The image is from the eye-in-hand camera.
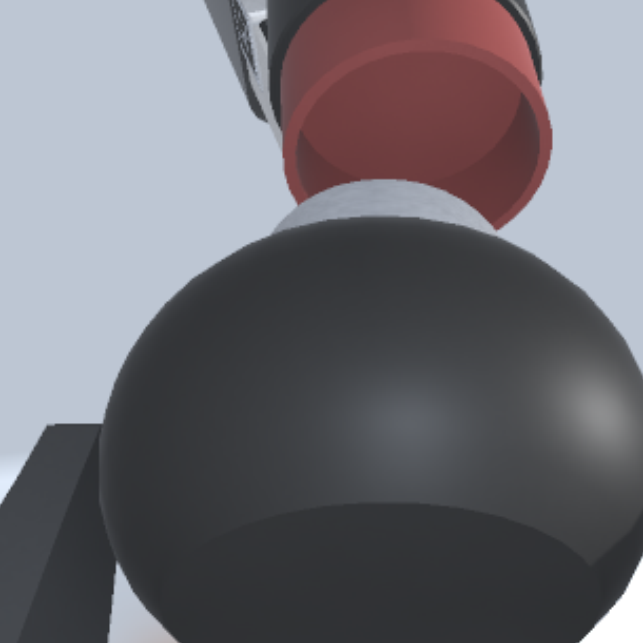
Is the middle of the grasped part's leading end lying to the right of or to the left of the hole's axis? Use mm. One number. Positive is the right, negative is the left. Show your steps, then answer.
Tip at (386, 270), hole at (419, 159)
Gap along the axis ≈ 11.9 mm
Pushed straight in, it lands at (378, 207)
Its miss has a component of 47.3 px to the left
Scale that way ≈ 7.72 px/mm
Offset = 47.3 / 7.72 = 6.1 mm
Final answer: -6.1

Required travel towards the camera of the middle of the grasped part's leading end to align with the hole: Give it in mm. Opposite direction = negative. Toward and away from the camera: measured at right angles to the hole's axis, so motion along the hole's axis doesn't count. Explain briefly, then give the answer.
Tip at (386, 270), hole at (419, 159)
Gap along the axis ≈ 11.9 mm
Pushed straight in, it lands at (378, 207)
Its miss has a component of 41.8 px further from the camera
Scale that way ≈ 6.01 px/mm
Offset = 41.8 / 6.01 = 7.0 mm
Final answer: +7.0

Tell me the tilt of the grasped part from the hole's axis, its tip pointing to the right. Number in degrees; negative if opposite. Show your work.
Tip at (386, 270)
30 mm back along its center line: (385, 471)
If it were straight, that would be at (410, 469)
The difference has a component of 25.4 px to the left
At about 9.41 px/mm, that's 25.4 / 9.41 = 2.7 mm
Its tail end leans asin(2.7 / 30) = 5° that way, so its tip points to the right
Final answer: +5
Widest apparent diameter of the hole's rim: 245 px
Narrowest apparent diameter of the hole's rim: 195 px
